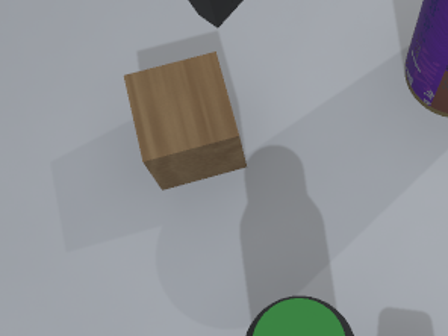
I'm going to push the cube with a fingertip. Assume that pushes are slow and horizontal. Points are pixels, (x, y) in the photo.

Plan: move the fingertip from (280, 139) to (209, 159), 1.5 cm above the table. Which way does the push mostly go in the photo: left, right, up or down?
left

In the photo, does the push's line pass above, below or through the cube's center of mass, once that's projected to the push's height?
Below it

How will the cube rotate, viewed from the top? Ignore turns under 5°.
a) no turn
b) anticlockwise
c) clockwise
c
